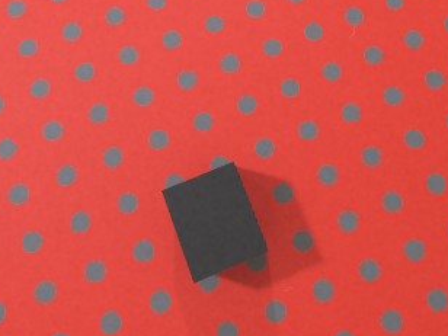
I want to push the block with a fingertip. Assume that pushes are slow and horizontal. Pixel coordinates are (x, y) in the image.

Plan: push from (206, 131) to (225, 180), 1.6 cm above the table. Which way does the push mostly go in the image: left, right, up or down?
down

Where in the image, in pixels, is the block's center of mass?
(217, 218)

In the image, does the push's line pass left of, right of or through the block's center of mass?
Right of it

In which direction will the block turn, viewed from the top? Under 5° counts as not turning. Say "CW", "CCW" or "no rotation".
CW
